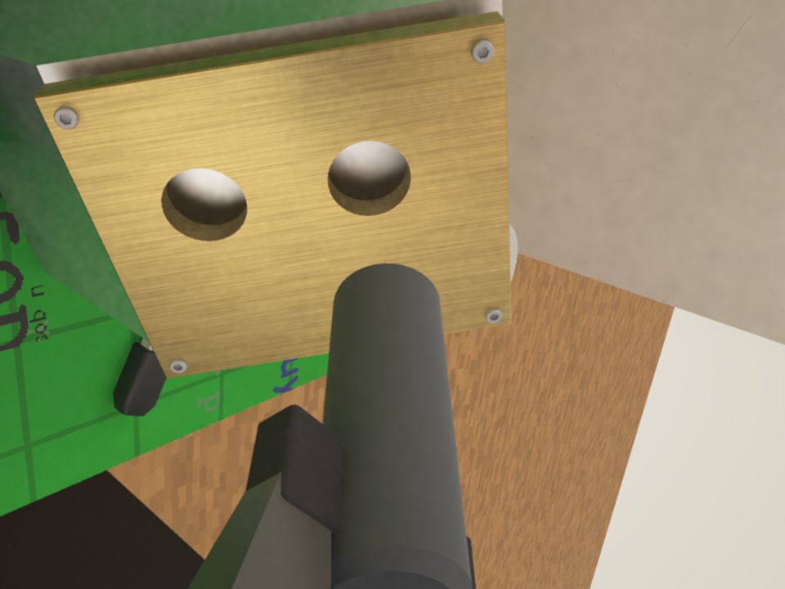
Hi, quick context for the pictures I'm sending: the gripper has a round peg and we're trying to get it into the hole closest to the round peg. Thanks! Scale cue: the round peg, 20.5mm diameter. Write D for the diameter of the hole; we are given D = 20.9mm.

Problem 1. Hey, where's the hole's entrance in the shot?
(369, 179)
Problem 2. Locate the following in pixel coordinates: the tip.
(386, 300)
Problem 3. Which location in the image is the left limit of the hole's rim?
(328, 185)
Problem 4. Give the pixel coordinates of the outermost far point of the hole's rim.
(374, 215)
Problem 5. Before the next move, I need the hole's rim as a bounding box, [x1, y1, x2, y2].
[327, 141, 410, 215]
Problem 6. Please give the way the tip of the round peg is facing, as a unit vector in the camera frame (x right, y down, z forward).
[-0.01, -0.61, 0.79]
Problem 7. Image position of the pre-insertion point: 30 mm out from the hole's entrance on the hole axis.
(379, 247)
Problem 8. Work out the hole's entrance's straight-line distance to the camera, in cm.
17.2 cm
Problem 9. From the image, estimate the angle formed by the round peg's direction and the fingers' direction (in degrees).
1
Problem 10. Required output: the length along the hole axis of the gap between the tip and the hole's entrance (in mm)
48.5
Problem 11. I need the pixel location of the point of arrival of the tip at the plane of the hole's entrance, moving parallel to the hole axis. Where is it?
(369, 179)
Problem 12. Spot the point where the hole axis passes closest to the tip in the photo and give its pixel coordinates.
(386, 300)
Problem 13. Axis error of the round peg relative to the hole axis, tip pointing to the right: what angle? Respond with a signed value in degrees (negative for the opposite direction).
5
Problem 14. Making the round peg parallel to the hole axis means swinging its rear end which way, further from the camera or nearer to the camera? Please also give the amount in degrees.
1° further
